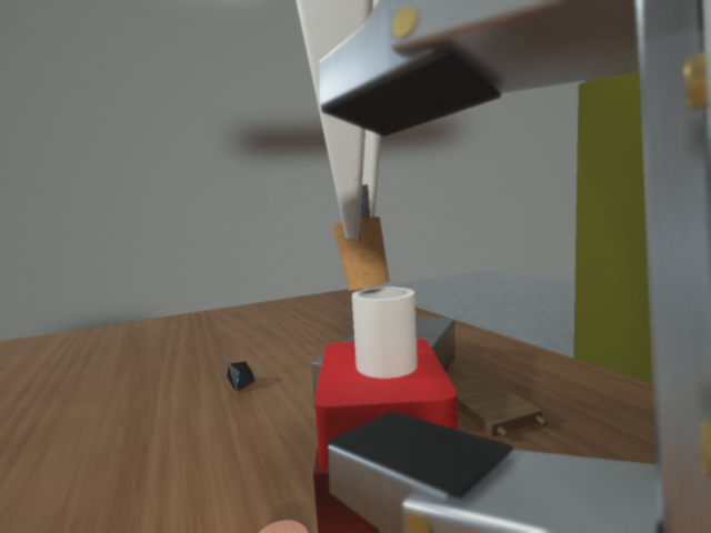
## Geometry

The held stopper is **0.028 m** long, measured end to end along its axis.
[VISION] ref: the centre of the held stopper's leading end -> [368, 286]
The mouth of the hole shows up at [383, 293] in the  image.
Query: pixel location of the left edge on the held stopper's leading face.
[348, 289]
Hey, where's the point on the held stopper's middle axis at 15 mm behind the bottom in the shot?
[362, 251]
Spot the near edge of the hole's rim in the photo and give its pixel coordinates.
[383, 298]
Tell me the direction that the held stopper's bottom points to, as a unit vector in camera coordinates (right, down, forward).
[0.19, 0.98, 0.00]
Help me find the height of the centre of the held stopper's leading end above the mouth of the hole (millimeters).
2 mm
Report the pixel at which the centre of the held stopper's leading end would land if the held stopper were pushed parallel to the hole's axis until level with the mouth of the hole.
[369, 290]
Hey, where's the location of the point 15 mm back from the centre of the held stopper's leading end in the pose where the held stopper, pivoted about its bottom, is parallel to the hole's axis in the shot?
[366, 250]
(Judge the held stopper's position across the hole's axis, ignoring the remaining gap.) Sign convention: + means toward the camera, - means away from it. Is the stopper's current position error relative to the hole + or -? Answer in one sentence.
The error is -.
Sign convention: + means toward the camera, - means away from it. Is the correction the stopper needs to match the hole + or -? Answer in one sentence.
The correction is +.
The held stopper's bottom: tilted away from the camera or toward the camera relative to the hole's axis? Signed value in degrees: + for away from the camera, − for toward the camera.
-7
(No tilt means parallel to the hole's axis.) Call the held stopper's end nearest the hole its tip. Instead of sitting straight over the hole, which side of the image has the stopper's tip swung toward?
Right
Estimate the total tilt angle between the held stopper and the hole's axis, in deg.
11°
